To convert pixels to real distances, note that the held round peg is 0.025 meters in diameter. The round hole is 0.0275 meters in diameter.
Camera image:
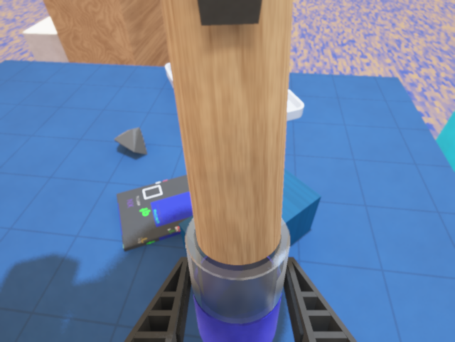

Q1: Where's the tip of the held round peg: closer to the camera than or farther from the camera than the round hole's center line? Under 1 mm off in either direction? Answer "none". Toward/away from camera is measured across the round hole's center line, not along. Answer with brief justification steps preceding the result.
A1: Tip at (238, 231), round hole at (237, 233)
Gap along the axis ≈ 3.8 mm
Pushed straight in, it lands at (238, 240)
Its miss has a component of 7.2 px closer to the camera
Scale that way ≈ 2.47 px/mm
Offset = 7.2 / 2.47 = 2.9 mm
Answer: closer
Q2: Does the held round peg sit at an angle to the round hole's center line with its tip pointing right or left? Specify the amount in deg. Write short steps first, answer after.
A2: Tip at (238, 231)
50 mm back along its center line: (229, 52)
If it were straight, that would be at (239, 56)
The difference has a component of 10.4 px left
At about 4.92 px/mm, that's 10.4 / 4.92 = 2.1 mm
Its tail end leans asin(2.1 / 50) = 2° that way, so its tip points right
Answer: 2° right
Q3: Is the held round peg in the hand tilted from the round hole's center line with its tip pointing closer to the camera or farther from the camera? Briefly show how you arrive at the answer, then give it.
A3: If it were straight, the held round peg would be seen about 43° from end-on
It's seen about 47° from end-on
Its tail end leans 47 - 43 = 4° farther from the camera, so its tip points closer to the camera
Answer: closer
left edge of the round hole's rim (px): (194, 232)
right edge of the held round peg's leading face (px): (280, 230)
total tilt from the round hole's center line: 5°
